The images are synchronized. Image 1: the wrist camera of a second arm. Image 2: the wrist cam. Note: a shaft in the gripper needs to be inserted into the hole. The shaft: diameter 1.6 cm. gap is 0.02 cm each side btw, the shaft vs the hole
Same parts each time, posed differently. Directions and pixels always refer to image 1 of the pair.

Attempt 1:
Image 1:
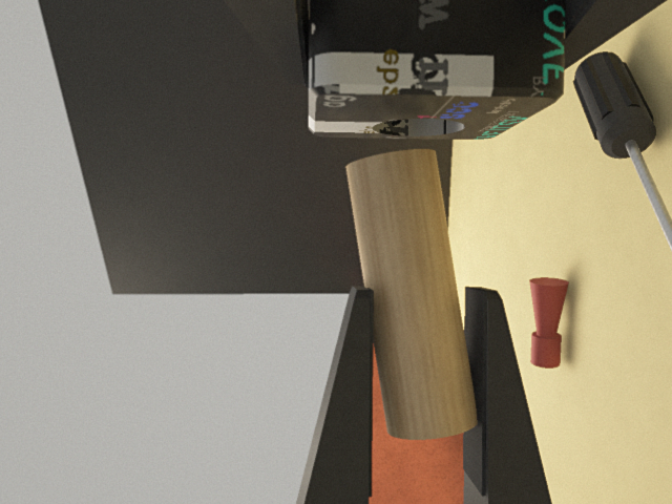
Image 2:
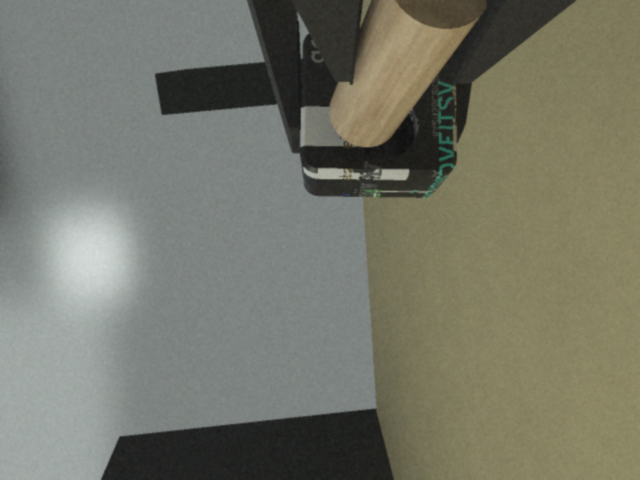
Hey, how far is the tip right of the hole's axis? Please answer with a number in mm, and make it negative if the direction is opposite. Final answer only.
-4.8

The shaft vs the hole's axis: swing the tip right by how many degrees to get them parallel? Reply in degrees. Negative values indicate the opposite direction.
+9.4

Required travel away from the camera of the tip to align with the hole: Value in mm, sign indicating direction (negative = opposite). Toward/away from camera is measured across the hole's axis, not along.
+1.2
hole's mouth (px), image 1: (417, 128)

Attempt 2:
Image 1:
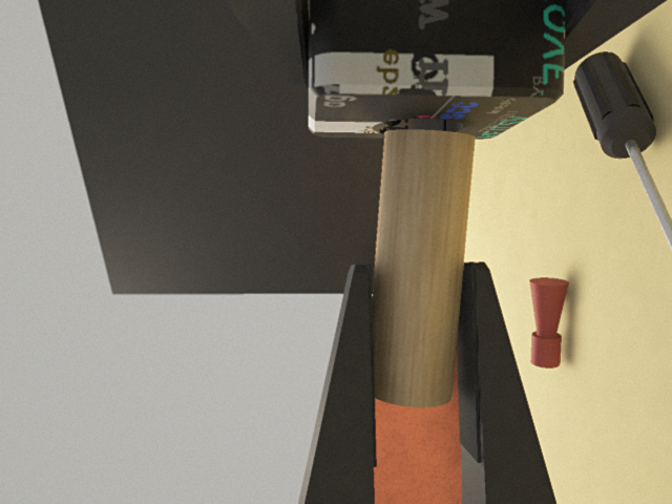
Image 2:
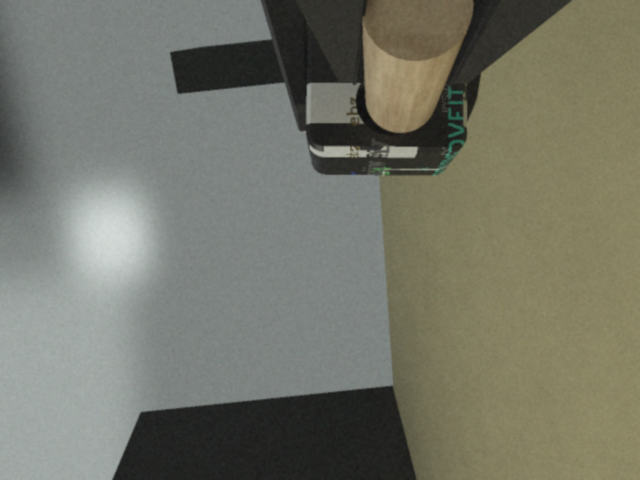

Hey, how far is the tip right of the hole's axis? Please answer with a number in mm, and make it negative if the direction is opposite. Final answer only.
+2.1

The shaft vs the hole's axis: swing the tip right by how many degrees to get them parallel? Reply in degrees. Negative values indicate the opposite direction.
-4.2
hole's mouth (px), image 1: (417, 128)

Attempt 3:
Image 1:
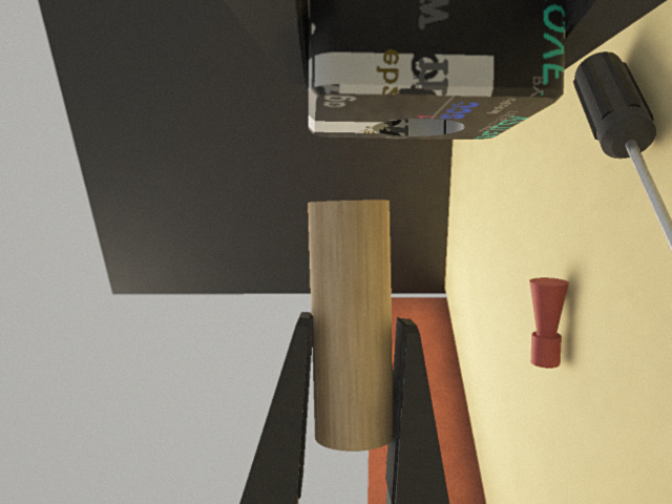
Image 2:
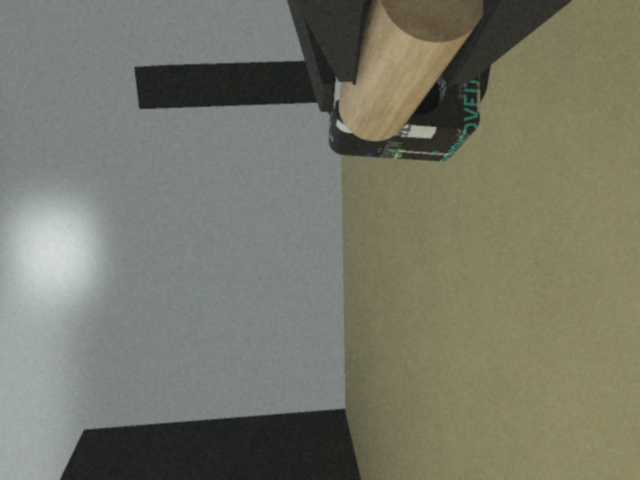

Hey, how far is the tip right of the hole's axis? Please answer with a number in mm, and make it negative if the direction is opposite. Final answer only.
-12.8

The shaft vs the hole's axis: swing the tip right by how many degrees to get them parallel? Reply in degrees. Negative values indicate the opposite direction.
+1.8

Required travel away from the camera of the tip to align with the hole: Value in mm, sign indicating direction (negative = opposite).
-10.5
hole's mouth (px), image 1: (417, 128)
